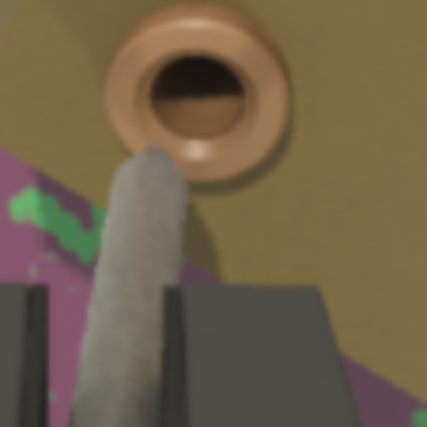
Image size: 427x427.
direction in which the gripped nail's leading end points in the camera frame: [0.07, -0.30, 0.95]
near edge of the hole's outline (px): [204, 62]
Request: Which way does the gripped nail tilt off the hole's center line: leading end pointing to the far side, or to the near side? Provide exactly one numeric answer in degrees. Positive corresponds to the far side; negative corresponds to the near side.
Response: 8
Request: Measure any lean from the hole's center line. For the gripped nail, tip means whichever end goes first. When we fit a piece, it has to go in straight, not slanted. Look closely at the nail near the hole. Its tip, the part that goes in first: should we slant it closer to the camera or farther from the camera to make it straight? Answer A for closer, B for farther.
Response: A
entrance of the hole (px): [196, 105]
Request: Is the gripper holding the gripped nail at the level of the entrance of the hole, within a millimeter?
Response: yes
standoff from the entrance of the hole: 0 mm
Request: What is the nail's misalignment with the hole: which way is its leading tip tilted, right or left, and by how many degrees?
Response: Left, 2 degrees
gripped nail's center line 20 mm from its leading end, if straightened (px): [119, 316]
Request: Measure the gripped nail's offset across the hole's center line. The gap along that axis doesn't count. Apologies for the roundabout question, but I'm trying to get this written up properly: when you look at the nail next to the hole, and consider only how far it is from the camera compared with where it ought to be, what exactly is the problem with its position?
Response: It's too far from the camera
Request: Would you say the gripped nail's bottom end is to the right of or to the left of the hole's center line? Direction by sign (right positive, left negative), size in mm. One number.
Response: -2
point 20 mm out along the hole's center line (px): [165, 270]
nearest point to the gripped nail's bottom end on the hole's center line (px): [195, 106]
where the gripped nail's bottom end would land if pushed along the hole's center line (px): [155, 145]
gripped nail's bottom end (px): [155, 147]
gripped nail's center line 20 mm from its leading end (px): [137, 278]
